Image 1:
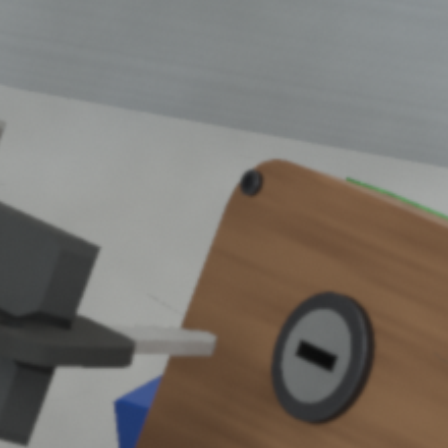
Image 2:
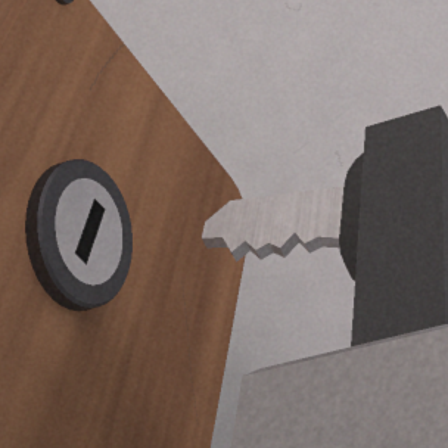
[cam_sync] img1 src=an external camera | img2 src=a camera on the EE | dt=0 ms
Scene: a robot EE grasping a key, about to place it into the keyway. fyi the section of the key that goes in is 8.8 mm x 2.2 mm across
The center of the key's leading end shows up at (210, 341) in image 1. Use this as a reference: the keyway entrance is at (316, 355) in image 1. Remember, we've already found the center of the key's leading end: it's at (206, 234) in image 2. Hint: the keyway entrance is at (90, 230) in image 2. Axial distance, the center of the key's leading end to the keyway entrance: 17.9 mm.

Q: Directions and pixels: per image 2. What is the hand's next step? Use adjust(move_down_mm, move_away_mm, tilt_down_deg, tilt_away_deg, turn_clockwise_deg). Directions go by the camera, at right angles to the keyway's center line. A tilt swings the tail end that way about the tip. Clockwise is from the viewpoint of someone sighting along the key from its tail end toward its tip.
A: adjust(-4.8, 0.8, -8, -8, 0)
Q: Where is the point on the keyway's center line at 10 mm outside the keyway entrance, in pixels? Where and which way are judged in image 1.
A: (270, 342)
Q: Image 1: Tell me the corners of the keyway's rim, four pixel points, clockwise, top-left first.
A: (300, 338), (338, 356), (332, 373), (294, 355)
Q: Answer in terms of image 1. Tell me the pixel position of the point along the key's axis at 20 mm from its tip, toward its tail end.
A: (103, 337)
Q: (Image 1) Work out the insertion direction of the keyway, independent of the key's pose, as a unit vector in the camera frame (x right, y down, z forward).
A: [0.61, 0.21, 0.76]
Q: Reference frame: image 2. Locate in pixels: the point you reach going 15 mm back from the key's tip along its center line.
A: (313, 221)
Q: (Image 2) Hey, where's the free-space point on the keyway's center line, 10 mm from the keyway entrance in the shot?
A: (151, 213)
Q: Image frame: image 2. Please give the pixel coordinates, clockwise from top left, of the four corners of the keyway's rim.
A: (94, 197), (105, 209), (86, 265), (74, 253)
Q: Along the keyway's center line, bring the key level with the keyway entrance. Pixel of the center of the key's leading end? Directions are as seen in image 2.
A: (93, 266)
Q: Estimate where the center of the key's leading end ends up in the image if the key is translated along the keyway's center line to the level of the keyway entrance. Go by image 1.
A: (294, 365)
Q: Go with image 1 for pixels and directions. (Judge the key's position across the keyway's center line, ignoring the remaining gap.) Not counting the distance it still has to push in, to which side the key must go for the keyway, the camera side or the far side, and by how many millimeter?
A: To the camera side, 4.3 mm.
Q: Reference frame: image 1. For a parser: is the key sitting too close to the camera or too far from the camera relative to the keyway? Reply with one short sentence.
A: It is too far from the camera.
